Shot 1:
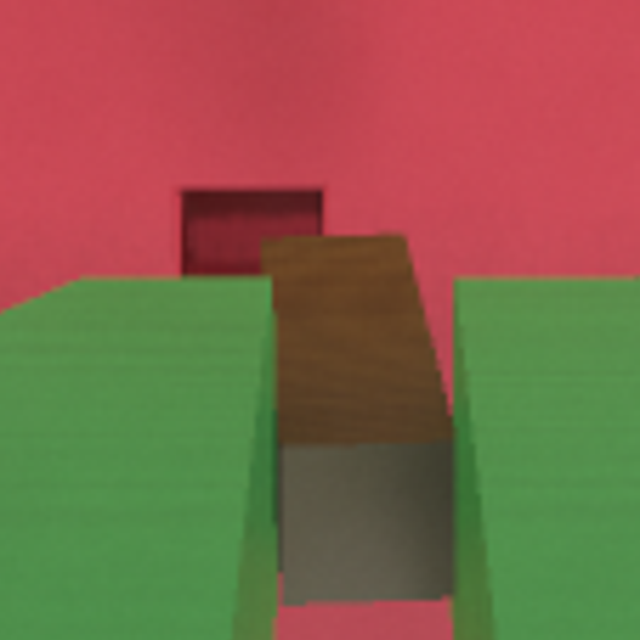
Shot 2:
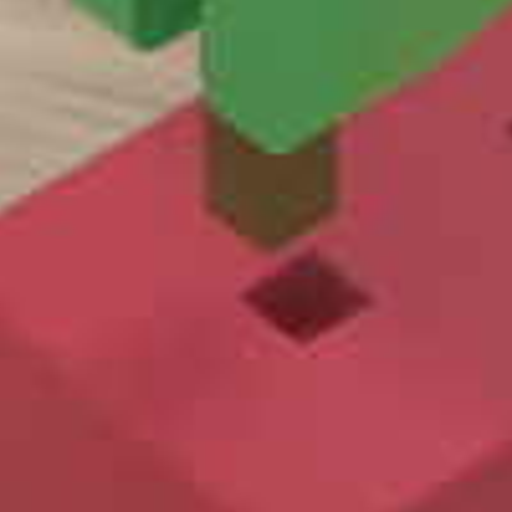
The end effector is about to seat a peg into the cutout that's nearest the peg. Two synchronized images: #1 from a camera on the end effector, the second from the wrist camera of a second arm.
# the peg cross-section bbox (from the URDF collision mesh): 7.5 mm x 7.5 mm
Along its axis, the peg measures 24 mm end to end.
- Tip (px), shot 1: [332, 302]
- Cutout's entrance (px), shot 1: [252, 256]
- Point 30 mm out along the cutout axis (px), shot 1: [243, 521]
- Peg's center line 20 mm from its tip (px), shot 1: [362, 481]
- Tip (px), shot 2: [271, 211]
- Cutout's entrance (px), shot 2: [305, 296]
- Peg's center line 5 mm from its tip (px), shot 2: [271, 165]
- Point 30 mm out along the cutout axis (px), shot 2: [316, 16]
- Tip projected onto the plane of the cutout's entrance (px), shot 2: [270, 270]
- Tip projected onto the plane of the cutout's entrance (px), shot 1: [330, 254]
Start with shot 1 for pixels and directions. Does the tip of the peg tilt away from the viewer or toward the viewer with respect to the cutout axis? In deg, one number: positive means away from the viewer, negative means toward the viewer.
0
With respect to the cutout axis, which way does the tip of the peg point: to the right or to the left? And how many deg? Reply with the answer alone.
Left, 3°
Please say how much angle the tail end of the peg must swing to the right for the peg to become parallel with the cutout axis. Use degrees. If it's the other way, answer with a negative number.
-3
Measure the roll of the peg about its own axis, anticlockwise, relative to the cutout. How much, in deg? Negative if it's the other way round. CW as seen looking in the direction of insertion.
0
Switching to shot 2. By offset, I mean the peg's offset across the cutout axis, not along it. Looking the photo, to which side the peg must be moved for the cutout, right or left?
Right
